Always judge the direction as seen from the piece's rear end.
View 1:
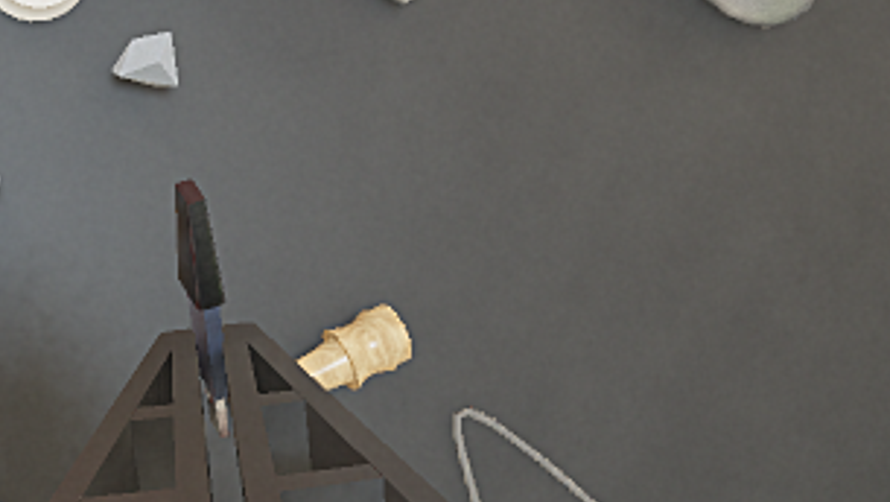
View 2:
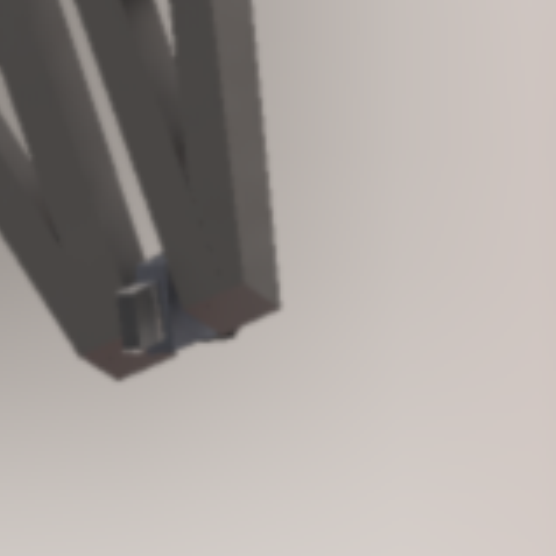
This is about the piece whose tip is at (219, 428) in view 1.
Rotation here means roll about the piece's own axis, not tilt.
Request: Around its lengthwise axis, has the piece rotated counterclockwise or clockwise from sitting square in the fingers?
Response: counterclockwise
